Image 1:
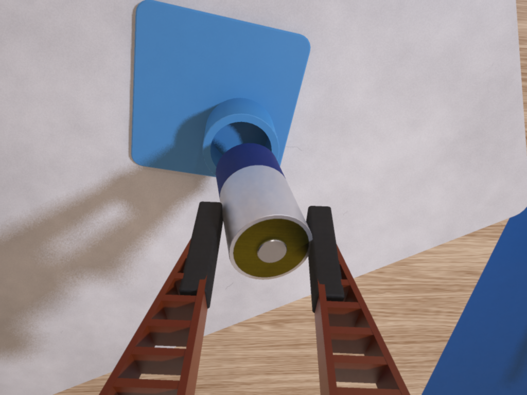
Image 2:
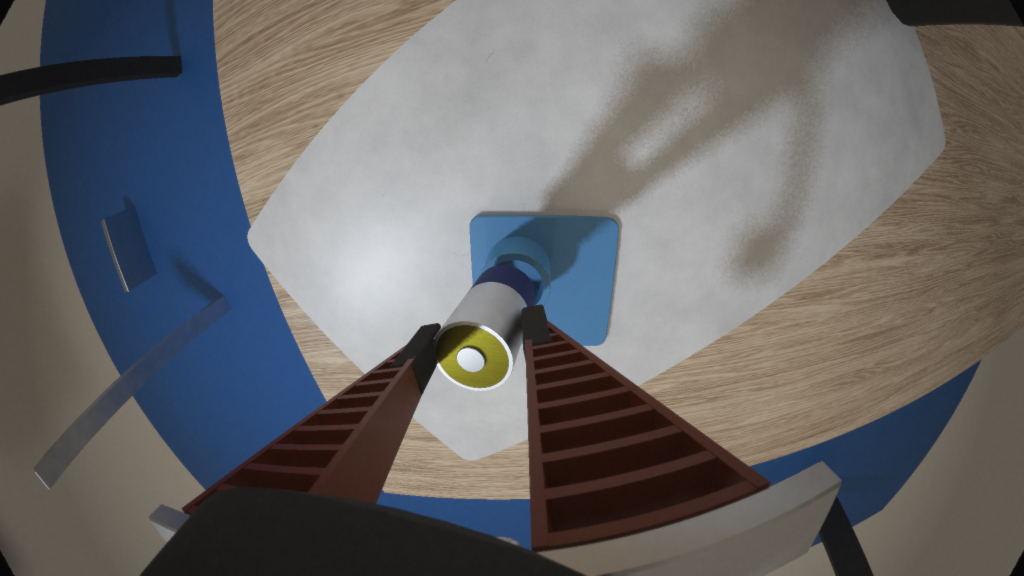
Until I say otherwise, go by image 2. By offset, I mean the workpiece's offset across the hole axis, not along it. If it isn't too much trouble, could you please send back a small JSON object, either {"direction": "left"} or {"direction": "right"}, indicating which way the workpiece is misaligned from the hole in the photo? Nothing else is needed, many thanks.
{"direction": "left"}
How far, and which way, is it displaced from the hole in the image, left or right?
4.2 mm left
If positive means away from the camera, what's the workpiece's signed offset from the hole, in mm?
-3.2 mm
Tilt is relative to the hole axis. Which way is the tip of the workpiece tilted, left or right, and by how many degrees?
Right, 7 degrees
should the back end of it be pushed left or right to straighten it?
right
